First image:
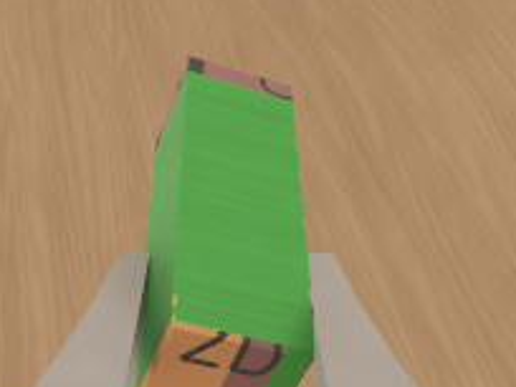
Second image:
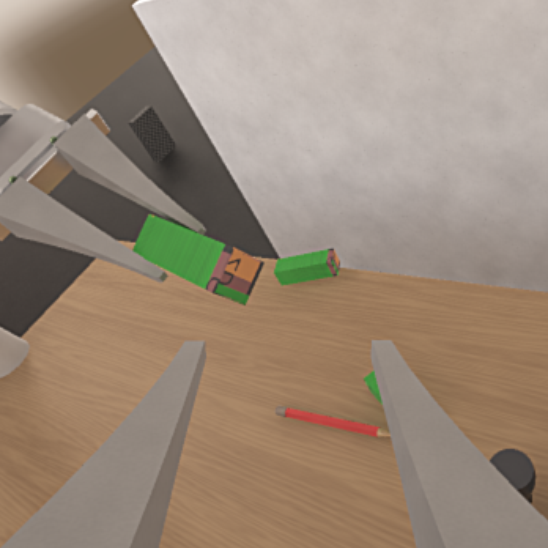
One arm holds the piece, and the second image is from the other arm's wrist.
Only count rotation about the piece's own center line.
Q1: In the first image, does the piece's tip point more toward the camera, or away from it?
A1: Away

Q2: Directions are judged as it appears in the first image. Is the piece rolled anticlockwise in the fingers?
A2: No
